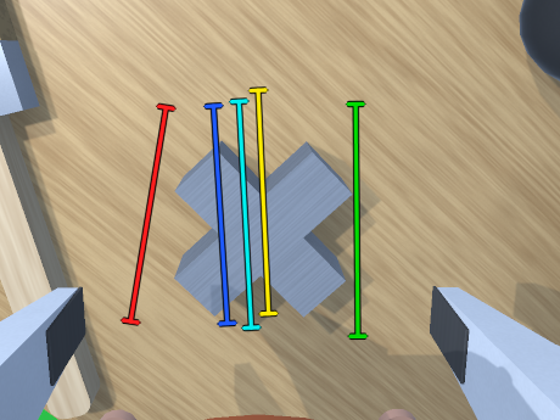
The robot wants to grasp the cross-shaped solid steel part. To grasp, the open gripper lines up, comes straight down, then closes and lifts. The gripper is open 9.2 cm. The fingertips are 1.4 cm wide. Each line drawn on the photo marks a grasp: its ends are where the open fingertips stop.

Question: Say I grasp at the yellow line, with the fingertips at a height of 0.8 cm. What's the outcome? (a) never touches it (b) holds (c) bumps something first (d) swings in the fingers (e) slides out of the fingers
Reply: b
